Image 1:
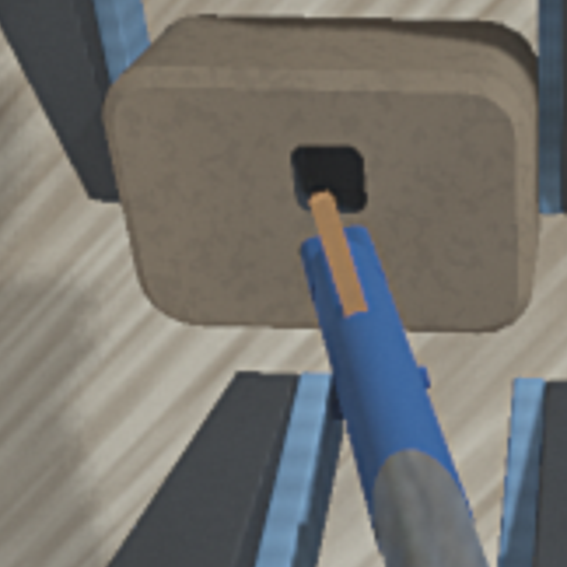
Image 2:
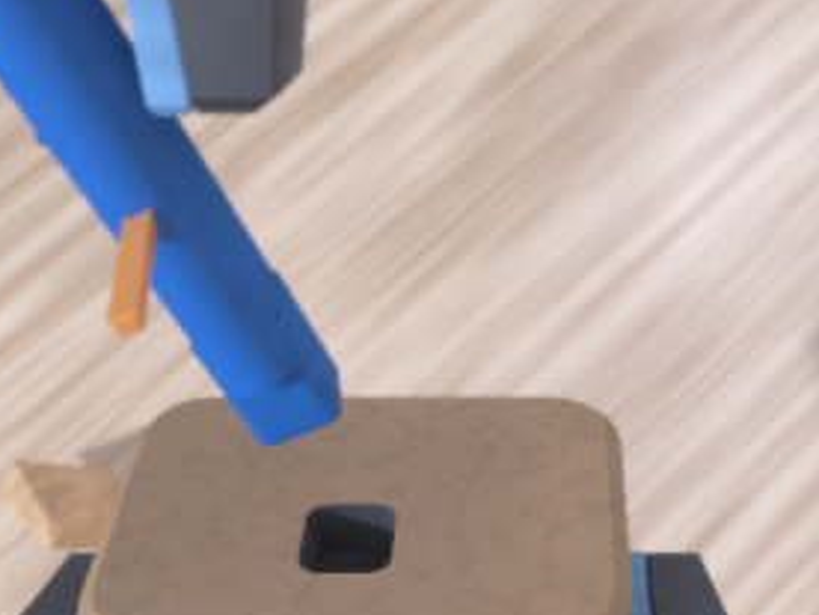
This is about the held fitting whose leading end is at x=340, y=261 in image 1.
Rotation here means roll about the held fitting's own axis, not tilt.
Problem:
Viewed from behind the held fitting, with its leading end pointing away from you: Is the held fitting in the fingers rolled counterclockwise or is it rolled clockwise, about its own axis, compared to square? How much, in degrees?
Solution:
Counterclockwise, 10 degrees

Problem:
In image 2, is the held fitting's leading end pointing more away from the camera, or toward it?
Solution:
Away

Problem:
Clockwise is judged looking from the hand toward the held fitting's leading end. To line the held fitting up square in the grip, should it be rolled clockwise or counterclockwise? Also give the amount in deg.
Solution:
Clockwise, 10 degrees

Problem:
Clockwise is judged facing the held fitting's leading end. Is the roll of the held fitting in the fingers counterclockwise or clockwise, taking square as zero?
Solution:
Clockwise
